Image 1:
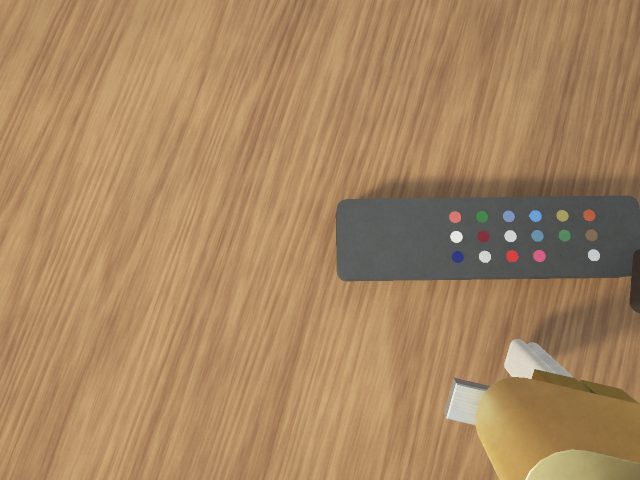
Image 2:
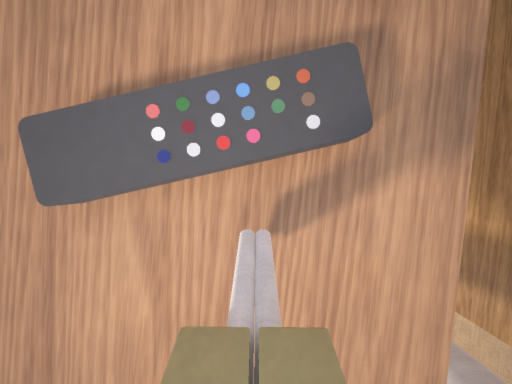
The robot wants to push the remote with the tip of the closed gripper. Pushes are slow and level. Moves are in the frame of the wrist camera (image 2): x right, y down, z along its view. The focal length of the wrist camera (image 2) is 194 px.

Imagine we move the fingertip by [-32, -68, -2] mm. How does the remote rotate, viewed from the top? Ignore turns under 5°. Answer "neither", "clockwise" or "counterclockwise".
neither

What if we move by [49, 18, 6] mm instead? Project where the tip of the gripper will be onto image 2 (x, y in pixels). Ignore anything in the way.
[338, 272]

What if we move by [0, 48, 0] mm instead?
[255, 329]
